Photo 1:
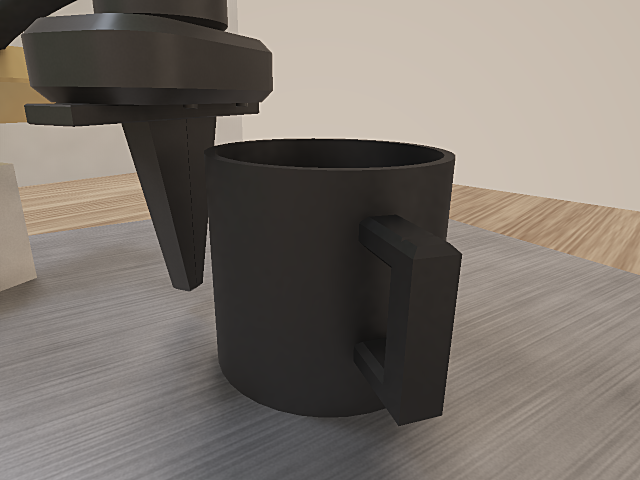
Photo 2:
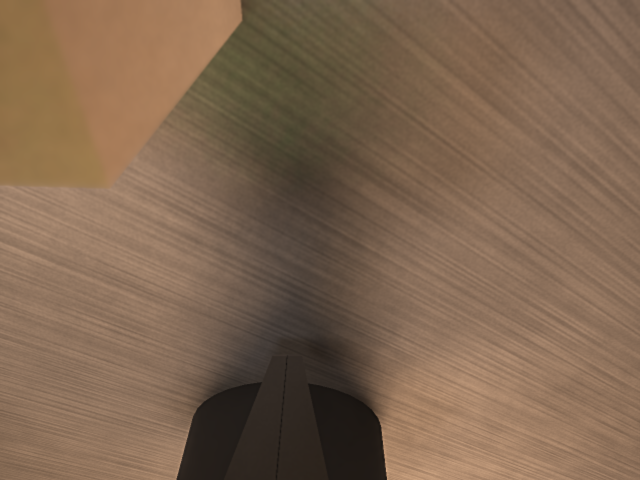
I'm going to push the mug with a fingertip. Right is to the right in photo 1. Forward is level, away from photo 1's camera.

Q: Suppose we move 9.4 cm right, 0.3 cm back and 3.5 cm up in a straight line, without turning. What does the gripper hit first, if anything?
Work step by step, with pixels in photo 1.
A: Path of the gripper's tip: (188, 287) to (399, 217)
Height above the table: 1.0 cm to 4.5 cm
After 2.5 cm, a finger hits the mug at (237, 142).
Answer: The mug
